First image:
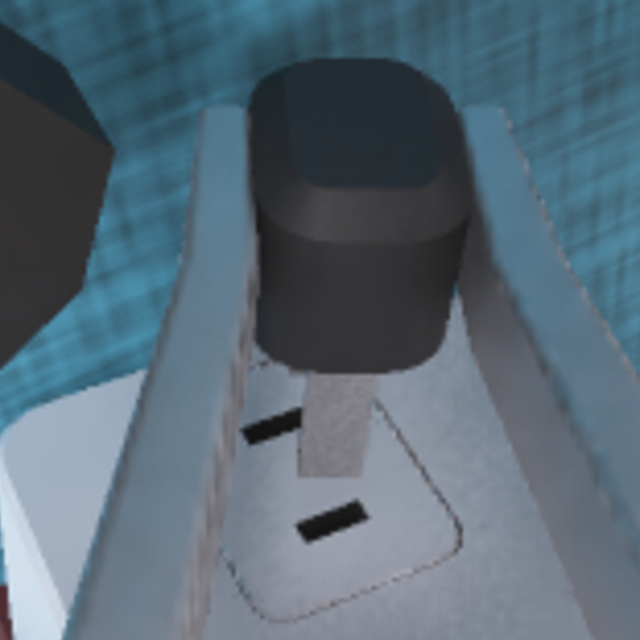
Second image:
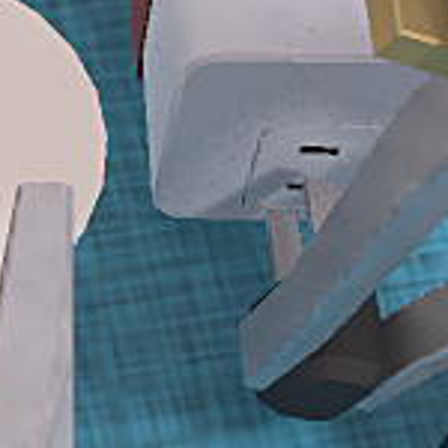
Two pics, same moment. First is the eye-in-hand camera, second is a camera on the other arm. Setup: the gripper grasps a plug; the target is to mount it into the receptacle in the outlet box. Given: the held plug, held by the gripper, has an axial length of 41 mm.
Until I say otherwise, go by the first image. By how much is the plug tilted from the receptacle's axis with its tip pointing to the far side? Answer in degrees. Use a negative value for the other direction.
0

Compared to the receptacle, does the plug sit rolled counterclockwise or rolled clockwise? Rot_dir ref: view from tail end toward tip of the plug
clockwise

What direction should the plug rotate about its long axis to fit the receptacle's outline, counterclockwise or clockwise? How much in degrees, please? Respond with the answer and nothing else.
counterclockwise, 23°

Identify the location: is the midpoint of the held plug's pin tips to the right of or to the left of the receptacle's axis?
right

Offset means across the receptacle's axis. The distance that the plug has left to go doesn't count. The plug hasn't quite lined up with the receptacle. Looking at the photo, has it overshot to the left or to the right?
It has overshot to the right.

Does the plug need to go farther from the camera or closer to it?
Closer to the camera, by 2.9 mm.

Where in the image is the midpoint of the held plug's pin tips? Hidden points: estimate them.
[323, 421]

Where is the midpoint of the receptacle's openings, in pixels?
[303, 472]

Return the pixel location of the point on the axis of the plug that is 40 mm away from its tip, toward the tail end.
[358, 133]

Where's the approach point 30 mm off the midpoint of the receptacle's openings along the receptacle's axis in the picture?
[325, 275]

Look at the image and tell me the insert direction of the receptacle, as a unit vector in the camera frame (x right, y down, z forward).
[0.00, 0.74, 0.67]

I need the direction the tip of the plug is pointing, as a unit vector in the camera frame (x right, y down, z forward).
[0.00, 0.74, 0.67]

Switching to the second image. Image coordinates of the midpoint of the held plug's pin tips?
[299, 196]

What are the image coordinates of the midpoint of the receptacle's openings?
[312, 168]

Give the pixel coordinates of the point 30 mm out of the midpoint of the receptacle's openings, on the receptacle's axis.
[330, 312]

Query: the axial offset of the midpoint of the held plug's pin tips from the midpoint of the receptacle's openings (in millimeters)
5.1 mm

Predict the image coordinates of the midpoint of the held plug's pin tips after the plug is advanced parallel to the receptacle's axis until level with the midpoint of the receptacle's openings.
[296, 173]

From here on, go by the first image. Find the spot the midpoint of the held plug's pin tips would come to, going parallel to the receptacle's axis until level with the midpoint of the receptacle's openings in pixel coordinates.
[319, 451]
